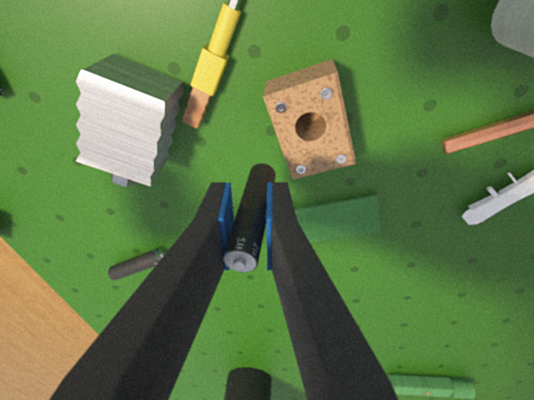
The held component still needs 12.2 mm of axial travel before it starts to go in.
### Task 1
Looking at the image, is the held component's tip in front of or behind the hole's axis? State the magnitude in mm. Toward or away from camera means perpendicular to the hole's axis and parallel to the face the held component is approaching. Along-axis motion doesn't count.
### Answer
14.7 mm behind
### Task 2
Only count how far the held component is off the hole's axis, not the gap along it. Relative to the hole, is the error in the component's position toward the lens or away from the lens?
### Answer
Away from the lens
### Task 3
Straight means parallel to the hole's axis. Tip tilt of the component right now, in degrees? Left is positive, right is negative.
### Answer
-4°
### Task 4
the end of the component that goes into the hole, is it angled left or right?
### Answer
right
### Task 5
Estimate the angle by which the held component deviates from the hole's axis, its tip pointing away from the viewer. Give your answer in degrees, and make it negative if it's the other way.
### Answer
-3
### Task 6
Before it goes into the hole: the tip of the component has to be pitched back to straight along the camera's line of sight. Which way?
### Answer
Away from the lens
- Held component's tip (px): (262, 173)
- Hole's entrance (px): (310, 127)
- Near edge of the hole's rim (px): (311, 111)
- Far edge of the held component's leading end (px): (263, 183)
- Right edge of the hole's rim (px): (326, 127)
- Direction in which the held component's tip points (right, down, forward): [0.14, -0.65, 0.75]
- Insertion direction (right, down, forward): [0.07, -0.61, 0.79]
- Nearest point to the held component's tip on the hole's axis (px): (311, 141)
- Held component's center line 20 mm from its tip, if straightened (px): (258, 205)
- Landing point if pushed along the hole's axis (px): (265, 158)
